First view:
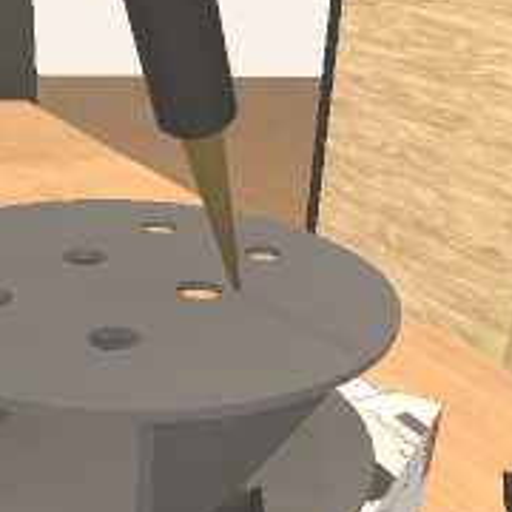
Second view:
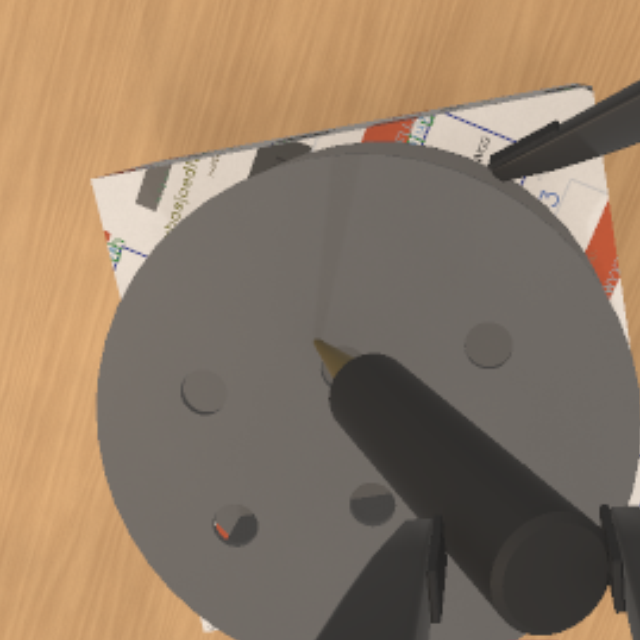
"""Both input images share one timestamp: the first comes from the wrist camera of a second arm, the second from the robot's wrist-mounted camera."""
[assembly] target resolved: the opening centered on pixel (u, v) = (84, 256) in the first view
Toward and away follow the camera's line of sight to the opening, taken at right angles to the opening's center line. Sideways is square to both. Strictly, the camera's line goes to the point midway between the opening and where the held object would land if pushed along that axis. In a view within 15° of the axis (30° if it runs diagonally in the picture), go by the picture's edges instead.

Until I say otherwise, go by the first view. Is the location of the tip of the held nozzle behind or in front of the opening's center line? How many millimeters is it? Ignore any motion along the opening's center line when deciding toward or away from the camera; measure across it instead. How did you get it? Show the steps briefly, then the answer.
The first view: tip at (237, 288), opening at (84, 256)
The second view: tip at (317, 342), opening at (372, 504)
Let g be the gap along the axis, d the offset away from the first view's camera, and s the offset to the right in the first view
s ≈ 32.5 mm
In the first view it looks -6.2 mm out along the axis: 0.94 g + 0.35 d - 0.03 s = -6.2
In the second view it looks -28.1 mm out along the axis: 0.38 g + 0.79 d - 0.48 s = -28.1
Solving: g = 0.4 mm, d = -16.0 mm
=> in front, 16.0 mm

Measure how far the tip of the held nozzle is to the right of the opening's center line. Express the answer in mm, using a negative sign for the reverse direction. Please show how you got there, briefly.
Tip at (237, 288), opening at (84, 256)
Gap along the axis ≈ 0.5 mm
Pushed straight in, it lands at (236, 290)
Its miss has a component of 152.8 px to the right
Scale that way ≈ 4.7 px/mm
Offset = 152.8 / 4.7 = 32.5 mm
=> 32.5

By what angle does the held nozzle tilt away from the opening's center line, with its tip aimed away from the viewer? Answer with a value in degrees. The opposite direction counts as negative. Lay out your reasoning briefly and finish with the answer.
If it were straight, the held nozzle would be seen about 68° from end-on
It's seen about 52° from end-on
Its back end leans 68 - 52 = 16° toward the viewer, so its tip points away from the viewer
=> 16

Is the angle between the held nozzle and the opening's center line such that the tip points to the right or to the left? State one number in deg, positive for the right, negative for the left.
15
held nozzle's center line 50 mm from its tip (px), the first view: (184, 59)
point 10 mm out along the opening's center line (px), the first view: (83, 212)
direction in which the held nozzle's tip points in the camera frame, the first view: [0.11, 0.70, 0.71]
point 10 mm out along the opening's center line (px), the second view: (367, 523)
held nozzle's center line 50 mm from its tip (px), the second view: (388, 412)
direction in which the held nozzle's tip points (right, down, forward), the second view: [-0.32, -0.24, 0.92]
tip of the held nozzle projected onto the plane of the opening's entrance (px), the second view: (317, 341)

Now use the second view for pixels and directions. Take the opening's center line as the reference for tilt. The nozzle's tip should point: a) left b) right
b

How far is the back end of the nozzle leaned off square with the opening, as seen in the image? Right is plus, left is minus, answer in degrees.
20°
